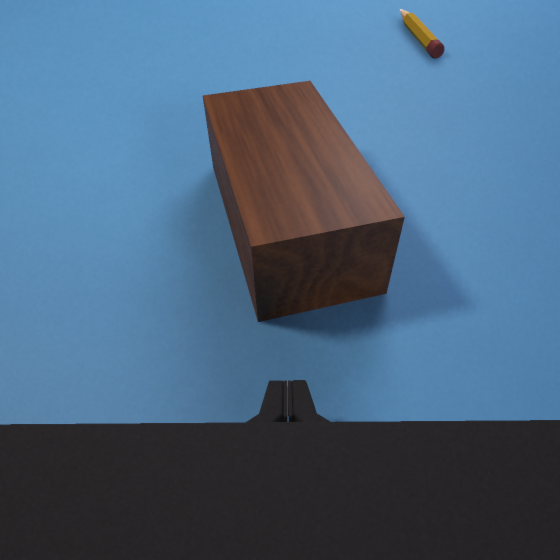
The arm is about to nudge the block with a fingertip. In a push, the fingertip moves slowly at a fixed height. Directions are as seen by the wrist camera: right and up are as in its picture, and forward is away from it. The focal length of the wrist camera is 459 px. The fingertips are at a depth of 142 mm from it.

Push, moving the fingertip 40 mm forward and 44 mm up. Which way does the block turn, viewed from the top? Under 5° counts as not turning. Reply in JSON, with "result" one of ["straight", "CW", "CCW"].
{"result": "straight"}

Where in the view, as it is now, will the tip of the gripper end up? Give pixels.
(285, 262)

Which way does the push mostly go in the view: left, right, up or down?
up
